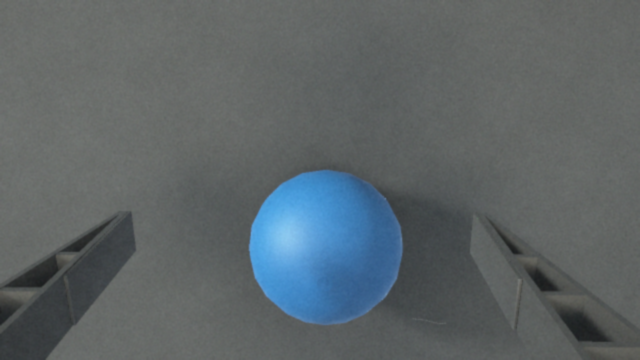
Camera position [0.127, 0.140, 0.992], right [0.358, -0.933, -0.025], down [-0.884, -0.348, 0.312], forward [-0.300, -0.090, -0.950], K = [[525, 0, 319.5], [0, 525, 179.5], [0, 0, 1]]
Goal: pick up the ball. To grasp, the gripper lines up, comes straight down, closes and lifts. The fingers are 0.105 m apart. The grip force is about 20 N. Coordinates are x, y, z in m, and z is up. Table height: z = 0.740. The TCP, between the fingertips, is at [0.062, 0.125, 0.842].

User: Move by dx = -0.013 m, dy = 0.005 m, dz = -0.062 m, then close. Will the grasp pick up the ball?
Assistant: No.

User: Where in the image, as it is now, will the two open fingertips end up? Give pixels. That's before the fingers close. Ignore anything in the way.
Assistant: [166, 193] and [410, 194]
